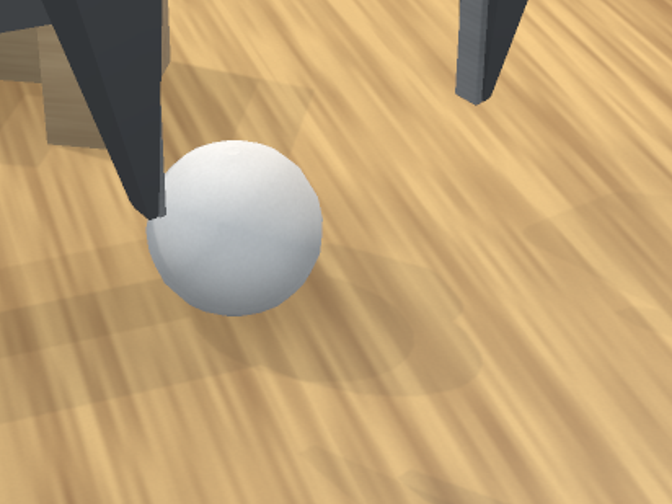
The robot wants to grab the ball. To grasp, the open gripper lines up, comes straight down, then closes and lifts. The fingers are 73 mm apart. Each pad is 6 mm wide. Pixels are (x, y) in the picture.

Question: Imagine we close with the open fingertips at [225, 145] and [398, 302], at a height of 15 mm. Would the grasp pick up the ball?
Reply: No
